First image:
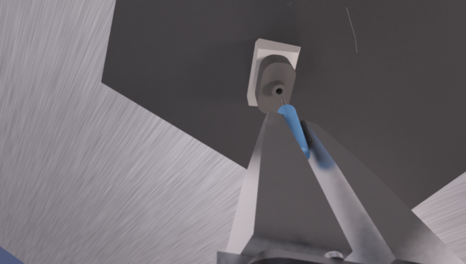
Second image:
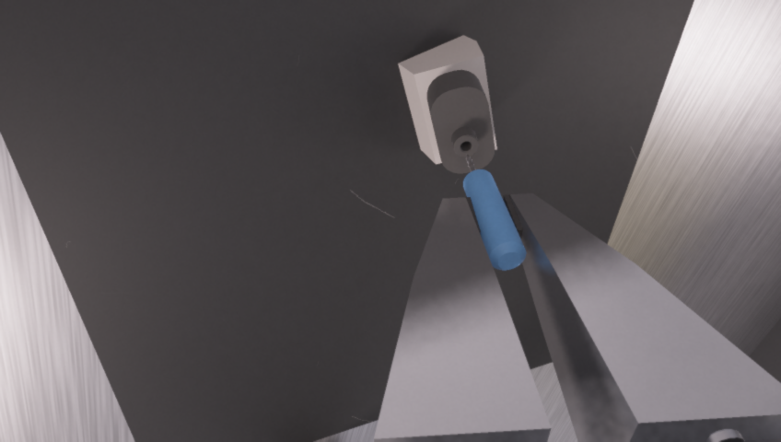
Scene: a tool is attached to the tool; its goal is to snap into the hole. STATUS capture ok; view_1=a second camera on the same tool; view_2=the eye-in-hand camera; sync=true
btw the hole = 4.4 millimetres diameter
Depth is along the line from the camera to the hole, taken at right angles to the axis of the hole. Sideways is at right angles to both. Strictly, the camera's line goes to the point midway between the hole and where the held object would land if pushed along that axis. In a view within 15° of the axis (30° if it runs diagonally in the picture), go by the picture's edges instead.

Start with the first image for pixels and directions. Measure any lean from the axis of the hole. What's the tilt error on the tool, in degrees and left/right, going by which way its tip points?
4° right
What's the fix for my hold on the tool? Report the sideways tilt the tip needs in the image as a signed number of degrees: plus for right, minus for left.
-4°
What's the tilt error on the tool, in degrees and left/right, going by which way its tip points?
4° right
